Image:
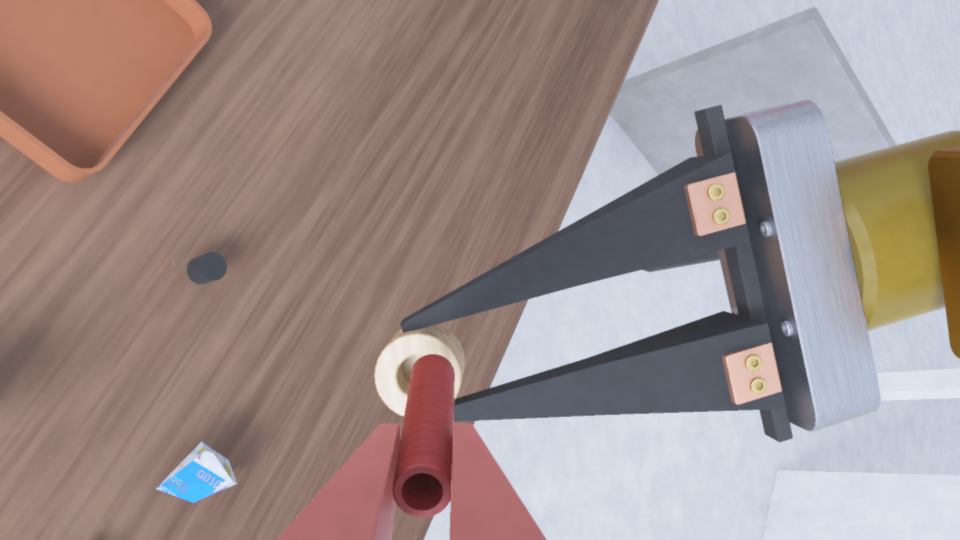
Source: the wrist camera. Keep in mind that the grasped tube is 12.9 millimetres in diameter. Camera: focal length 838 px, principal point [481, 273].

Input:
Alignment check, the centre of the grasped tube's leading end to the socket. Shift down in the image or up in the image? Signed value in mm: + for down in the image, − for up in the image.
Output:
5.4
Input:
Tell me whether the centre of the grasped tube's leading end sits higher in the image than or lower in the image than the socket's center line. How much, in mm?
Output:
higher, 5.4 mm
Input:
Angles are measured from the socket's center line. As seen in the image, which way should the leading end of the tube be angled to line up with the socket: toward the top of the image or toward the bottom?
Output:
bottom
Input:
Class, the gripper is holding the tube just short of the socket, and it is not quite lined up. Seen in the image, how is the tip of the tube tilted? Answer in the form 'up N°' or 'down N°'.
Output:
up 9°
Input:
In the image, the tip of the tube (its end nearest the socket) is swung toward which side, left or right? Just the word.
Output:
left
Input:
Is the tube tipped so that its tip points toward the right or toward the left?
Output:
Its tip points toward the left.
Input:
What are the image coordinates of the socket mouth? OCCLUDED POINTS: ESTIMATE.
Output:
[417, 376]
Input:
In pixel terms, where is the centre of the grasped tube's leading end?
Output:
[432, 374]
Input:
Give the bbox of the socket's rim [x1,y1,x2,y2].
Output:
[396, 355, 439, 397]
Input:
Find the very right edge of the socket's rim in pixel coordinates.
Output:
[439, 377]
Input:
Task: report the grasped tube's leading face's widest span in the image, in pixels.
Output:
44 px
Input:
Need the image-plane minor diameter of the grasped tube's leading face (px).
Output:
41 px
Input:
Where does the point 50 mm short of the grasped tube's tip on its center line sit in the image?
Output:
[425, 454]
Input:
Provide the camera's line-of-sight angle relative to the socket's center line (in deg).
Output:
14°
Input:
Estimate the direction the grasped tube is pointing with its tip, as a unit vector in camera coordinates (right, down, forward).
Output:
[-0.02, -0.26, 0.97]
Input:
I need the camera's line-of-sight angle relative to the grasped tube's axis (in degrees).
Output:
22°
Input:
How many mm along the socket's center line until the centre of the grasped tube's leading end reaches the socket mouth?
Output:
Can't tell exactly from nearly end-on: about 0 to 26 mm. A look from the side would help.
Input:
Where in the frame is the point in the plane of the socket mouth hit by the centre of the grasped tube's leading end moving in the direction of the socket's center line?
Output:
[438, 360]
